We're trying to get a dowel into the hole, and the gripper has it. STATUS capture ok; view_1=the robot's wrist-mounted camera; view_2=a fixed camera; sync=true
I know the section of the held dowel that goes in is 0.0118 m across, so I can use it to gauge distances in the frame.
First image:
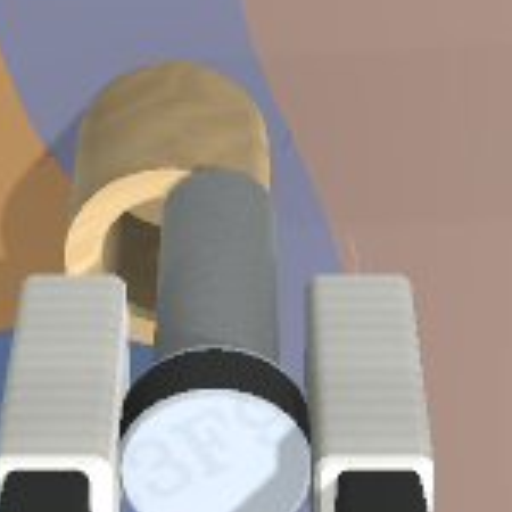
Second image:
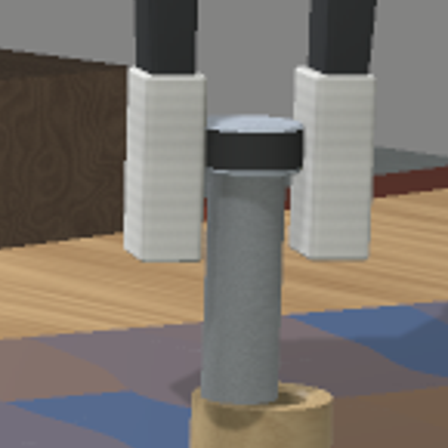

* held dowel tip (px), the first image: (218, 218)
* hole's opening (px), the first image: (169, 260)
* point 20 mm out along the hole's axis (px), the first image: (165, 370)
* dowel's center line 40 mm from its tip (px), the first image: (214, 455)
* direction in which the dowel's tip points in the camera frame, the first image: [0.00, -0.59, 0.81]
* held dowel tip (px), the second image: (239, 396)
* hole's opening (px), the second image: (261, 395)
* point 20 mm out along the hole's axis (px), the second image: (264, 268)
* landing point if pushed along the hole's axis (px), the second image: (239, 404)
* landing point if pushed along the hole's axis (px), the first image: (218, 211)
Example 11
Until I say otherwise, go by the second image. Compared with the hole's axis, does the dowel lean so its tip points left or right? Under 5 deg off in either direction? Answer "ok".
ok
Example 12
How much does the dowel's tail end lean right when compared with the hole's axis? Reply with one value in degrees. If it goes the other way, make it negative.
1
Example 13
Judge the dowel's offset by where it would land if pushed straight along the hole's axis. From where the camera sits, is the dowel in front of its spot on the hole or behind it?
in front
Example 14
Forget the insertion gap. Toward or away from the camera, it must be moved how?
Away from the camera
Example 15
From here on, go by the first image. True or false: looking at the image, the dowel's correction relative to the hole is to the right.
False
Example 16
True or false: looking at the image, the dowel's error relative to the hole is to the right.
True
